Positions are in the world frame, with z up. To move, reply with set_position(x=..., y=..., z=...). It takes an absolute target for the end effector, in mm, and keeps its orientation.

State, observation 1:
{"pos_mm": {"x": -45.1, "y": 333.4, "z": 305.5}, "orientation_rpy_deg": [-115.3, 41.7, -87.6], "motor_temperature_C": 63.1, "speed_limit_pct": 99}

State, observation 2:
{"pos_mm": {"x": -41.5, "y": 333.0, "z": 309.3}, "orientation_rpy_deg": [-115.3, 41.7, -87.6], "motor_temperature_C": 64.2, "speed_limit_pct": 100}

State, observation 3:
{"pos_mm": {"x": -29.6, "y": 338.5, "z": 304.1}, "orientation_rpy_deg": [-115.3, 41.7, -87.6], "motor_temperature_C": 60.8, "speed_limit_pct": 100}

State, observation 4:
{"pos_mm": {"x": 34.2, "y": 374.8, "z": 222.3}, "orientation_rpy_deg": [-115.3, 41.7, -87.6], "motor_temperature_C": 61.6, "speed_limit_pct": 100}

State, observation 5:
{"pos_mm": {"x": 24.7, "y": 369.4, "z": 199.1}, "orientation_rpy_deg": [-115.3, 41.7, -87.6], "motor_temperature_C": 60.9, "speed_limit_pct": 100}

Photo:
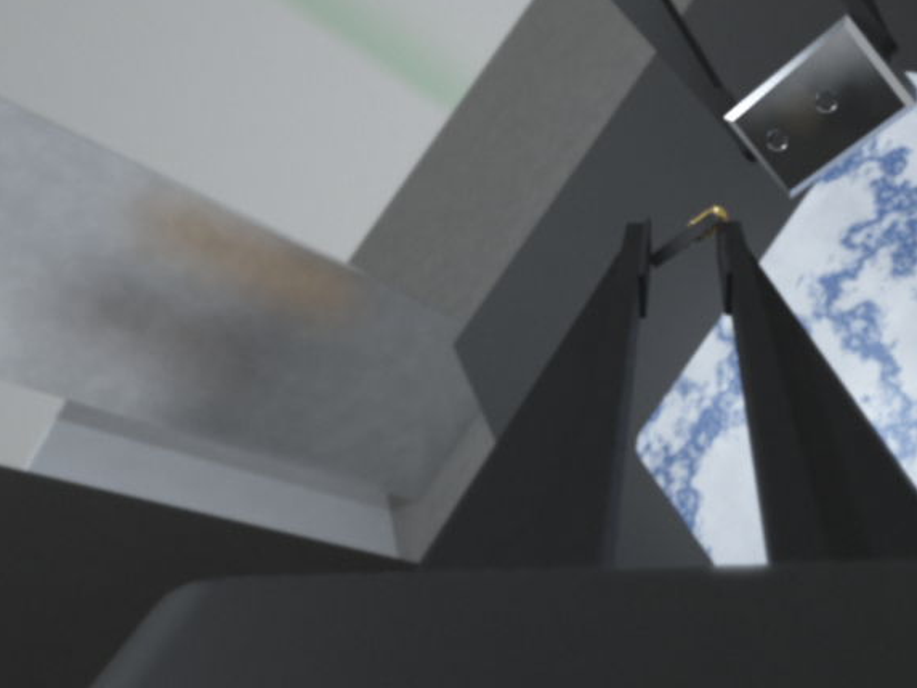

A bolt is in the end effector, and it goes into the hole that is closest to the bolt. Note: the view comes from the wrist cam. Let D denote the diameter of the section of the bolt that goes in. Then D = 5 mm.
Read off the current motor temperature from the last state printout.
60.9 C
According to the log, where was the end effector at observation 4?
{"x": 34.2, "y": 374.8, "z": 222.3}
